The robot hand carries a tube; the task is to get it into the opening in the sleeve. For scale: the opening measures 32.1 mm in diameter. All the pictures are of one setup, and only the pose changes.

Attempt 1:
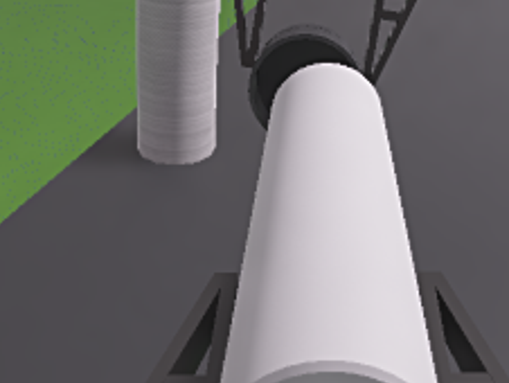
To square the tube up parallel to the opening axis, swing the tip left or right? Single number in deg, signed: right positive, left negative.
0.2

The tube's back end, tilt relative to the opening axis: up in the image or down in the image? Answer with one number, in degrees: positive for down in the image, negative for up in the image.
5.4
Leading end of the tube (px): (326, 116)

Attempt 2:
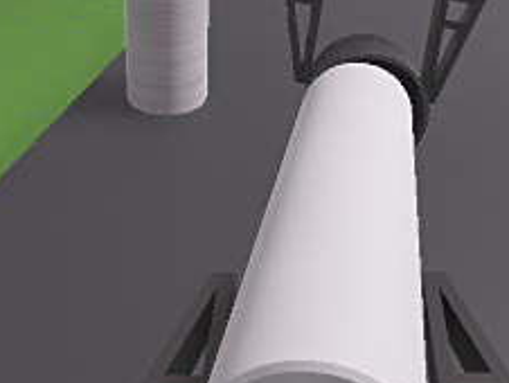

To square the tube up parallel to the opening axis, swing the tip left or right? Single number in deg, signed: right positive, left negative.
-6.8

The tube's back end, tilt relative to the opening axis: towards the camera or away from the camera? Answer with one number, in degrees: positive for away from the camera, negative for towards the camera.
-2.4
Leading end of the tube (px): (356, 116)

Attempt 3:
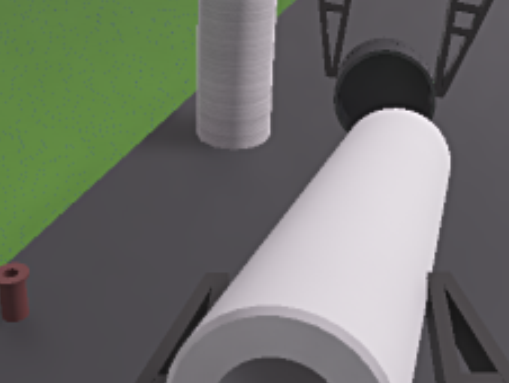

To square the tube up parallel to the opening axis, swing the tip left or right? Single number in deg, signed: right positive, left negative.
-7.9

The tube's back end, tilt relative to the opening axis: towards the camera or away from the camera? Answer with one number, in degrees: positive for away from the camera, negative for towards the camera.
-5.2
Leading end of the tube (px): (395, 162)

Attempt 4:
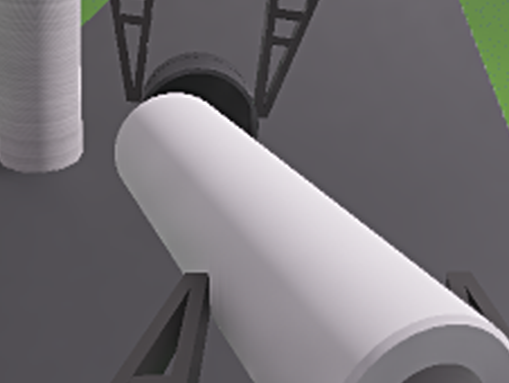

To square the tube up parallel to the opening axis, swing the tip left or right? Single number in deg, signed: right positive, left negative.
15.0

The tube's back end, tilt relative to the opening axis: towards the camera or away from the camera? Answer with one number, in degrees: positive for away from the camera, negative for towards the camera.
-1.0
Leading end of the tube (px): (172, 148)

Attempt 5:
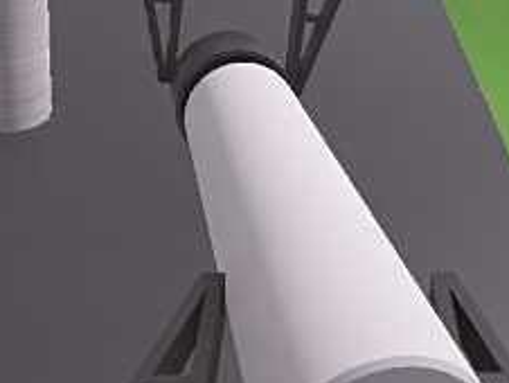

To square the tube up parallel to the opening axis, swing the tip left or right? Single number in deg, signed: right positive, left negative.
-0.1

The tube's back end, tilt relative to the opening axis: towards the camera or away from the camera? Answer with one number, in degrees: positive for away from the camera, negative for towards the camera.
0.1
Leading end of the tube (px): (241, 116)

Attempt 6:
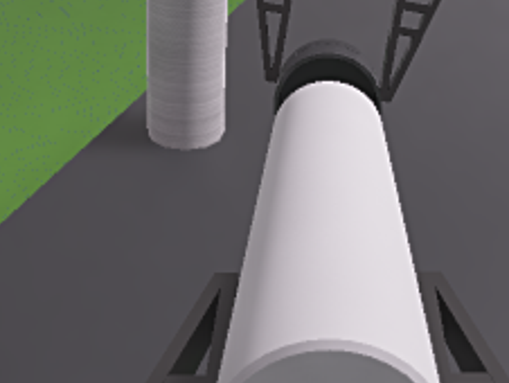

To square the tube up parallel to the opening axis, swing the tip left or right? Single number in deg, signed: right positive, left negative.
0.0

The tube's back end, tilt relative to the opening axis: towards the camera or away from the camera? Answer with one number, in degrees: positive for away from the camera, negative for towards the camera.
0.0
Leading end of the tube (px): (327, 134)

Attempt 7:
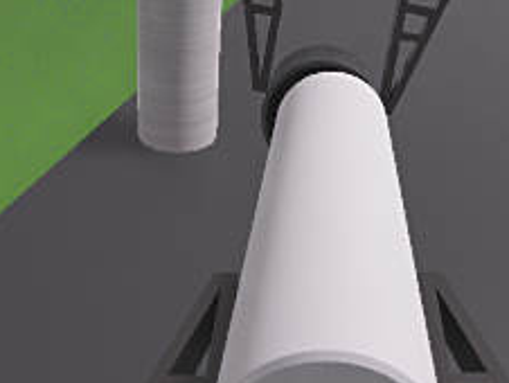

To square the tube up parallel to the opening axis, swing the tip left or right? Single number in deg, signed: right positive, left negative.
-0.6

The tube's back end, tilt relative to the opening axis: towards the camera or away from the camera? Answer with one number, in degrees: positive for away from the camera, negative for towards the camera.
1.6
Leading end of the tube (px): (331, 125)

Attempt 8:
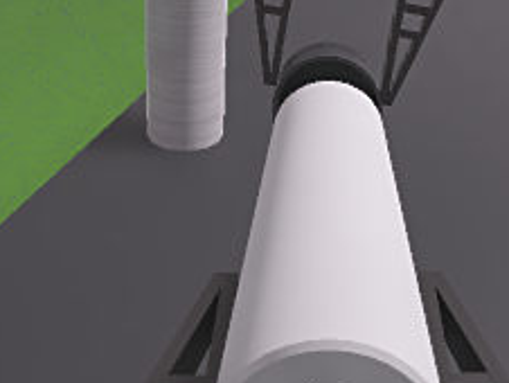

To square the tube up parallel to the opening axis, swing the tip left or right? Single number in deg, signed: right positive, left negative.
0.0

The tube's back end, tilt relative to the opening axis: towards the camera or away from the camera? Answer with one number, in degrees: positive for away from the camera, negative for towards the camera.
0.0
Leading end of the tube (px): (328, 134)
